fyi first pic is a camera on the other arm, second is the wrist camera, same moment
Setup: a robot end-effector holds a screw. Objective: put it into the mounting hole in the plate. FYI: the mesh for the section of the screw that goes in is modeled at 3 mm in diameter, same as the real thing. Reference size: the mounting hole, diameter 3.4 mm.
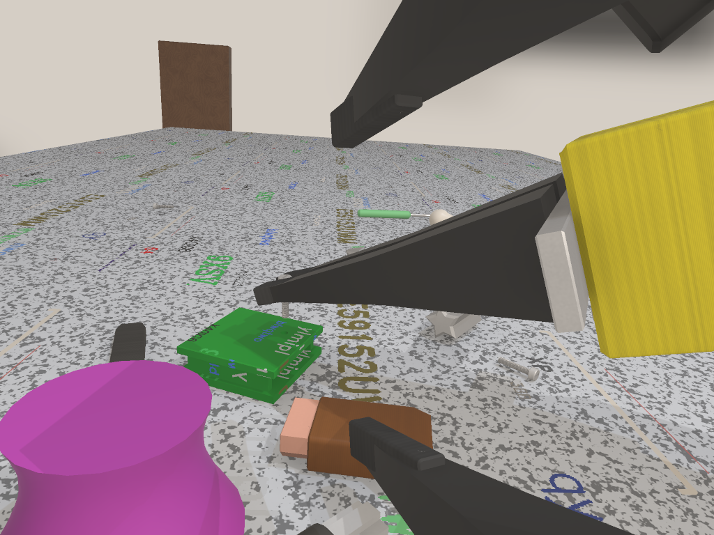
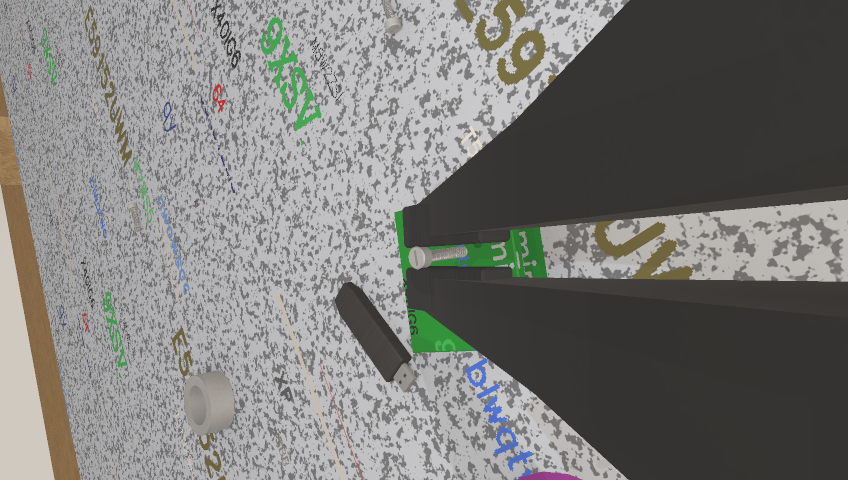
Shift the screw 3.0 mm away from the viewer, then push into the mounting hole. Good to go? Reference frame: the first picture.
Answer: Yes. It's already straight, so go ahead.
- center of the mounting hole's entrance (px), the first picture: [284, 332]
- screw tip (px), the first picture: [285, 316]
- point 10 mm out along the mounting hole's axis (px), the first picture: [284, 312]
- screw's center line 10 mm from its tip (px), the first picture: [285, 295]
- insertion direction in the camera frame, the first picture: [-0.07, 0.95, 0.32]
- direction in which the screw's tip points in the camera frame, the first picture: [-0.05, 0.93, 0.35]
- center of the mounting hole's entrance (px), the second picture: [477, 242]
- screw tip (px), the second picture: [463, 251]
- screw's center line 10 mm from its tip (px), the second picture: [439, 254]
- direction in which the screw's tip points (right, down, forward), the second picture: [0.68, -0.07, 0.73]
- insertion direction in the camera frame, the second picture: [0.68, -0.03, 0.73]
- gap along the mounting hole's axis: 9.0 mm
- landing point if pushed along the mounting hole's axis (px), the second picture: [483, 250]
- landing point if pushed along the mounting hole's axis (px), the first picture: [284, 335]
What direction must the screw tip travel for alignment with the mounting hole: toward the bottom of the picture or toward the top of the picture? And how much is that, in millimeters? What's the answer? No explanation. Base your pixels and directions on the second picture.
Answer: up, 2.3 mm
